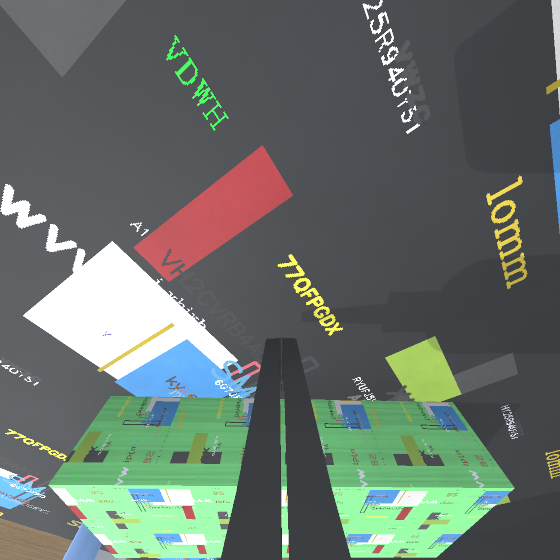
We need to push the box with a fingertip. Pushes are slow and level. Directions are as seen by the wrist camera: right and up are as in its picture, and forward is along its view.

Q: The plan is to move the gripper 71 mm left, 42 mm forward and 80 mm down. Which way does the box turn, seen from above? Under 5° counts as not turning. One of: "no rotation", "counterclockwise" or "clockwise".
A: counterclockwise

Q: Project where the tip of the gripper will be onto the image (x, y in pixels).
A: [164, 455]

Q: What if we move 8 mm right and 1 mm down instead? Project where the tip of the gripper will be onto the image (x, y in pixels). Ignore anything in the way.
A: [300, 345]

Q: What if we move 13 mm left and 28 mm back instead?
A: [237, 367]

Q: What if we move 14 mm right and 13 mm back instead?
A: [318, 351]
